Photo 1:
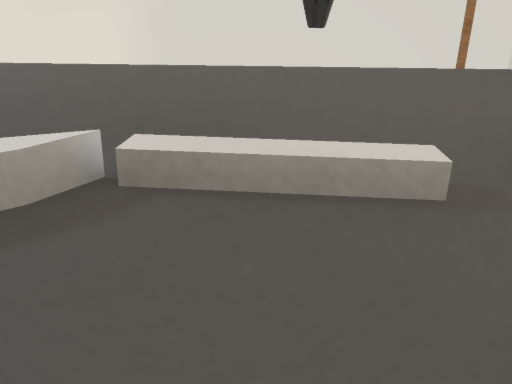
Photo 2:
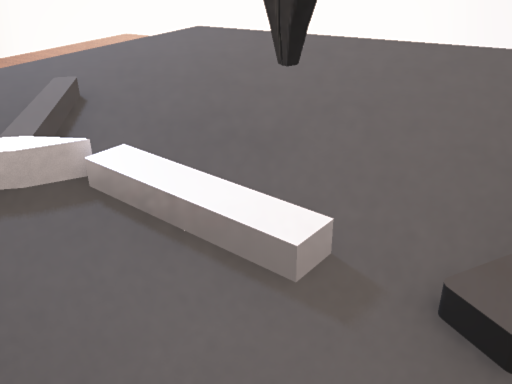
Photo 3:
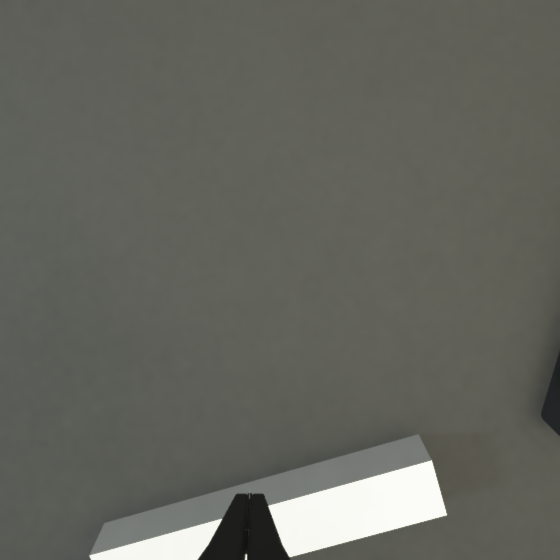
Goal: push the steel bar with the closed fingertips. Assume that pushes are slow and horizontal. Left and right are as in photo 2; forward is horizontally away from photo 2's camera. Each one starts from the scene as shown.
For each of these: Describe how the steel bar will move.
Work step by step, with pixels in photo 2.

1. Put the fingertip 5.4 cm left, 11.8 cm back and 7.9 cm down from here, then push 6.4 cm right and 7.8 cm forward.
Center of mass: [193, 199]
Path: [188, 282] to [306, 205]
Looking along the push, its line passes 5.3 cm right of the center of mass.
Pushing on the right turns it counterclockwise.
Answer: It slides, and turns counterclockwise by about 40° (seen from above).

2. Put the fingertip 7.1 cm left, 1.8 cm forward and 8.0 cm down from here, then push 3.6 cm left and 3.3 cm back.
Center of mass: [193, 199]
Path: [188, 170] to [128, 191]
Looking along the push, its line passes 5.2 cm right of the center of mass.
Pushing on the right turns it counterclockwise.
Answer: It slides, and turns counterclockwise by about 20° (seen from above).

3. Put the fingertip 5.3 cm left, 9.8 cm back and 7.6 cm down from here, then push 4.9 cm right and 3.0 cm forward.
Center of mass: [193, 199]
Path: [195, 254] to [286, 223]
Looking along the push, its line passes 5.1 cm right of the center of mass.
Pushing on the right turns it counterclockwise.
Answer: It slides, and turns counterclockwise by about 25° (seen from above).

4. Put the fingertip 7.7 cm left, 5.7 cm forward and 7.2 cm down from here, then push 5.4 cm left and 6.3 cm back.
Center of mass: [193, 199]
Path: [186, 141] to [95, 175]
Looking along the push, its line passes 7.8 cm right of the center of mass.
Pushing on the right turns it counterclockwise.
Answer: It slides, and turns counterclockwise by about 20° (seen from above).
